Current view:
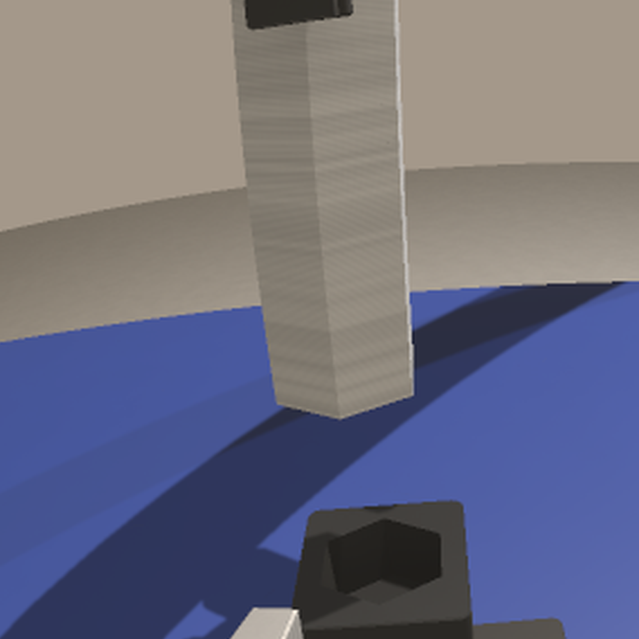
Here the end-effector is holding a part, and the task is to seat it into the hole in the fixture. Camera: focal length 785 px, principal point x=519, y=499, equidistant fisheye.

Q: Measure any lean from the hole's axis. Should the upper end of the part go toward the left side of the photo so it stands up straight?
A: Yes
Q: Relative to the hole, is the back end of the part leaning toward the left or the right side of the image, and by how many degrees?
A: Toward the right side, 1.6 degrees
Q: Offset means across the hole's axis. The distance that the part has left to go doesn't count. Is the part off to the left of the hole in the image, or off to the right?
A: It's off to the left.
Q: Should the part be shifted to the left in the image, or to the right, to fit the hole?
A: It should be shifted to the right.
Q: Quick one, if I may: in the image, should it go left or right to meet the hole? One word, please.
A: right
